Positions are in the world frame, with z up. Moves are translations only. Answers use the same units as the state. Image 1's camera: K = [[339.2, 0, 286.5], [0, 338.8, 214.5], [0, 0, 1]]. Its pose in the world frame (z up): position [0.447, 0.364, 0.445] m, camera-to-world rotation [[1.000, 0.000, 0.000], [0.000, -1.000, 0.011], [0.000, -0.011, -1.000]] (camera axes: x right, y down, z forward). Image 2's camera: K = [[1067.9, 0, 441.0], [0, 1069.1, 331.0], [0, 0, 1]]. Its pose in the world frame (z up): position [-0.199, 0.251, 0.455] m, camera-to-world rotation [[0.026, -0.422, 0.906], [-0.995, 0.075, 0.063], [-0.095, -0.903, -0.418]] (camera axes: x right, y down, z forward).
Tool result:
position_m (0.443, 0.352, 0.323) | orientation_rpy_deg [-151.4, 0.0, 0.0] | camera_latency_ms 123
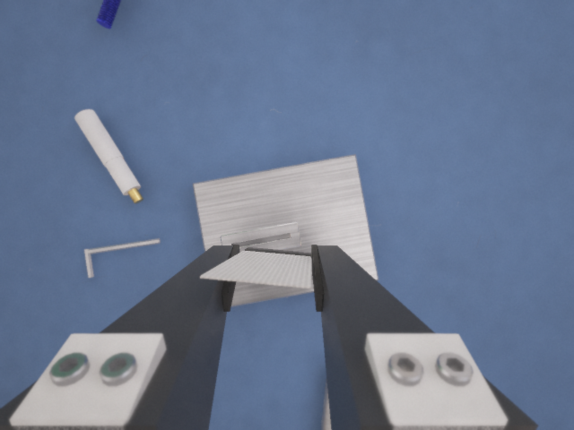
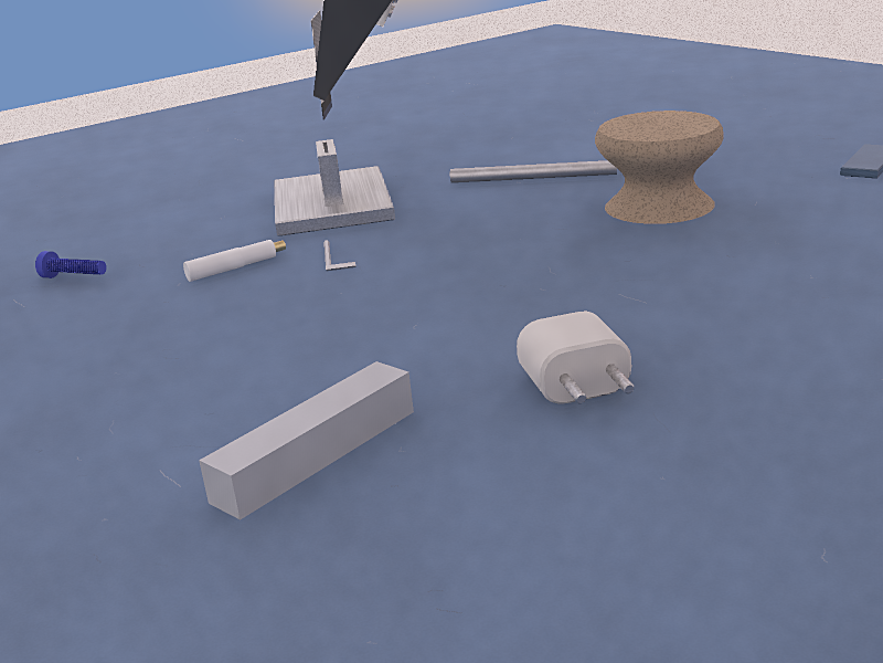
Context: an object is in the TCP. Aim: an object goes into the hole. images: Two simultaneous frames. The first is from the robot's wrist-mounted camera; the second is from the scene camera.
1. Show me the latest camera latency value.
123 ms

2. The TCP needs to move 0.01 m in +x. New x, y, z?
(0.453, 0.352, 0.323)
